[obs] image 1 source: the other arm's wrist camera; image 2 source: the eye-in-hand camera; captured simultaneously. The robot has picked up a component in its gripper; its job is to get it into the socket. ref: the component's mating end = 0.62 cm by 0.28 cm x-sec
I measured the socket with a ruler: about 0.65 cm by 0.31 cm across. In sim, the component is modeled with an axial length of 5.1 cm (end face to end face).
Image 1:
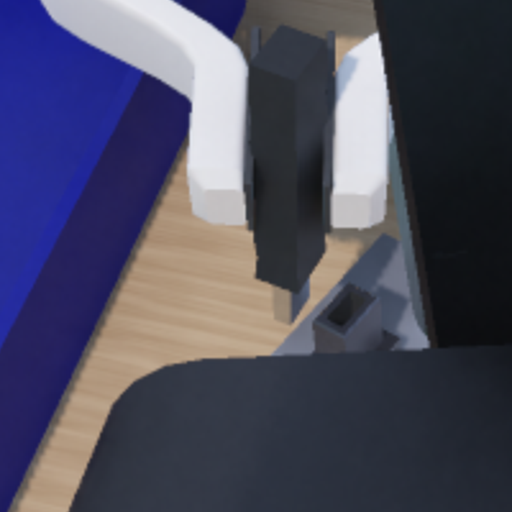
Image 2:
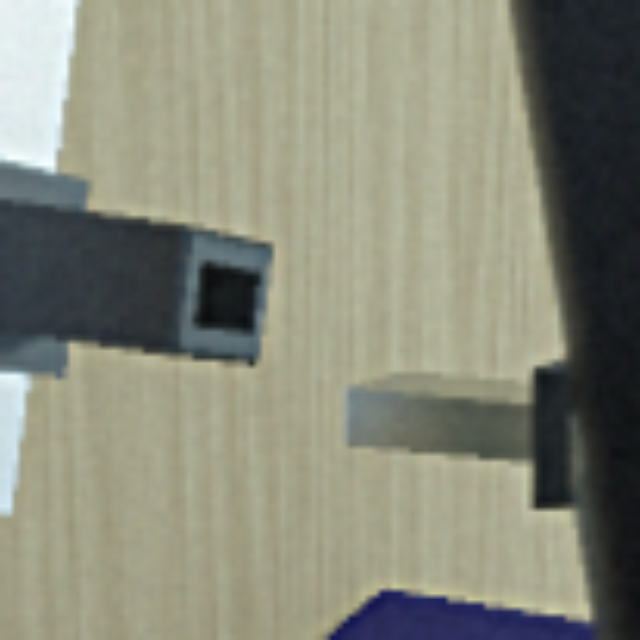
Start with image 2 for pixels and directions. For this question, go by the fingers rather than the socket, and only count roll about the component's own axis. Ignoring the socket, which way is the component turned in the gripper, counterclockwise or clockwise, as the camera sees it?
It's turned clockwise in the gripper.
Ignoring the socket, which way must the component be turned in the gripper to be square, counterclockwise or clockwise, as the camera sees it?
It must be turned counterclockwise in the gripper.
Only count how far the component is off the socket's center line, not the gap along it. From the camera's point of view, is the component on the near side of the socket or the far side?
The far side.
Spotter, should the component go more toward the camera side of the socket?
Yes
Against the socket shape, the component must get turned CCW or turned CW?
CW
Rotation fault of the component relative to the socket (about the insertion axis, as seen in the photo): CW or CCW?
CCW
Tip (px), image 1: (292, 308)
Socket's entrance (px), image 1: (346, 308)
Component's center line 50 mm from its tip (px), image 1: (287, 55)
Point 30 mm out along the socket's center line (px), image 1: (334, 174)
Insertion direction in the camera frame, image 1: [-0.08, 0.63, 0.77]
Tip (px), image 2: (371, 407)
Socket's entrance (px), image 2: (227, 298)
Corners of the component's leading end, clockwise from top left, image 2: (343, 387), (398, 370), (398, 426), (343, 445)
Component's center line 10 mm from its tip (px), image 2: (562, 424)
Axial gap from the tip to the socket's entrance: 4.8 mm
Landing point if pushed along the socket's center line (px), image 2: (281, 394)
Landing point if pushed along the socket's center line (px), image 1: (294, 328)
